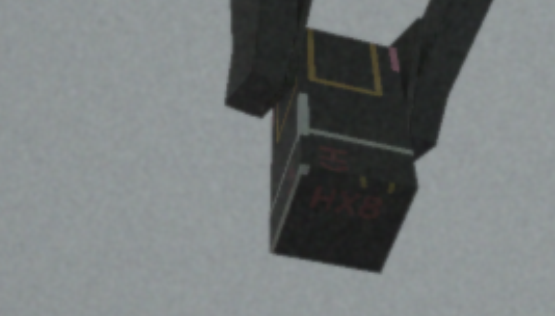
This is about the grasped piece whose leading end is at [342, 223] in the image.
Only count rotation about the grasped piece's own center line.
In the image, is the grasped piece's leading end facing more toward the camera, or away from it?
toward
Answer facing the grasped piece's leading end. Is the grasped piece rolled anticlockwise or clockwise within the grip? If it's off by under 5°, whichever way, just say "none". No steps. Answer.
anticlockwise
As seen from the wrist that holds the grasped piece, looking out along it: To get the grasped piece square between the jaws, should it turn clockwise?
no
